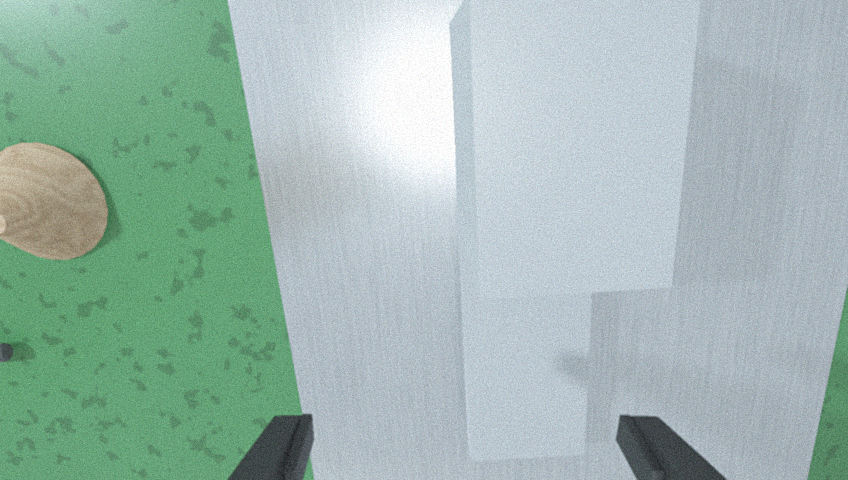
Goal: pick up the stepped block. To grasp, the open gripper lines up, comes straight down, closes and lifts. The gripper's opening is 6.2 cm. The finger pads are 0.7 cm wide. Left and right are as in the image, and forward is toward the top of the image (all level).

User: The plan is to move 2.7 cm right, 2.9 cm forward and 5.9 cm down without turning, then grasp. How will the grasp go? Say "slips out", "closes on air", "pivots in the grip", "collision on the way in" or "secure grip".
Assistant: secure grip

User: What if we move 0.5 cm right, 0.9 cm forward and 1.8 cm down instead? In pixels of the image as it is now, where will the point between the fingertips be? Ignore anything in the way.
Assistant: (483, 343)

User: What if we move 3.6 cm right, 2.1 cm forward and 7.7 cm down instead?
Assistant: (553, 220)

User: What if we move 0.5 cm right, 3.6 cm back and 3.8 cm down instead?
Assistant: (468, 442)

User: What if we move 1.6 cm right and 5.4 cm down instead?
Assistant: (501, 307)
